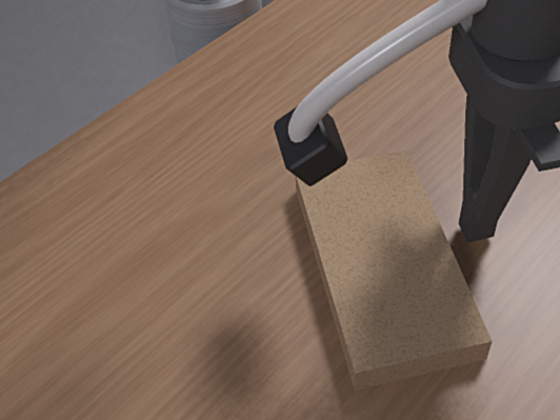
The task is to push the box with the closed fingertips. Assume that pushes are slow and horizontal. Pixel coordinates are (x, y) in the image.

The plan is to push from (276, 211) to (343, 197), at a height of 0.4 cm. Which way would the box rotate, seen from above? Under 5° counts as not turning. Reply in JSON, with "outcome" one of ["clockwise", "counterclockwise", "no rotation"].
{"outcome": "clockwise"}
